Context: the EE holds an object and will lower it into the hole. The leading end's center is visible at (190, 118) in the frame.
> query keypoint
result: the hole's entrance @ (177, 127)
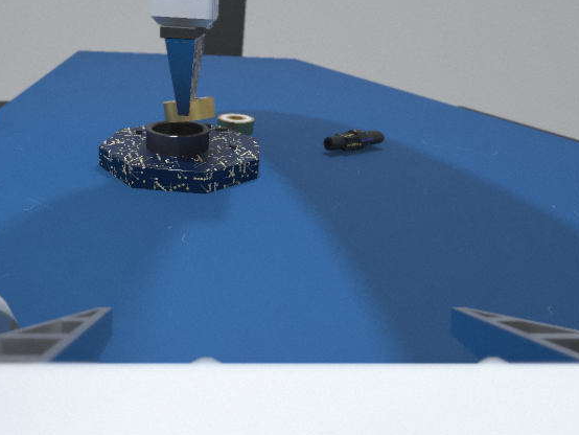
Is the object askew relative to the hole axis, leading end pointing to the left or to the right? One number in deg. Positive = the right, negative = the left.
8.2
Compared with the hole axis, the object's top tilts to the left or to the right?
left
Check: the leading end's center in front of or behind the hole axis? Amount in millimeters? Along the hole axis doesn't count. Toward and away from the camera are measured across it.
Hard to tell from this view: probably between 7 mm in front and 6 mm behind. A closer look or another angle would help.
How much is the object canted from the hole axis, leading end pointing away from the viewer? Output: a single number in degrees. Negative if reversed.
-8.3
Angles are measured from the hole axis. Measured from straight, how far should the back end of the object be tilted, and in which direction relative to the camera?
8.3°, toward the camera
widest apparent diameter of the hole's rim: 51 px
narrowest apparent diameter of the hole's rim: 14 px
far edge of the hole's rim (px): (178, 121)
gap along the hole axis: 7 mm
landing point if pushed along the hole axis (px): (190, 128)
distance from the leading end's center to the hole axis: 9 mm
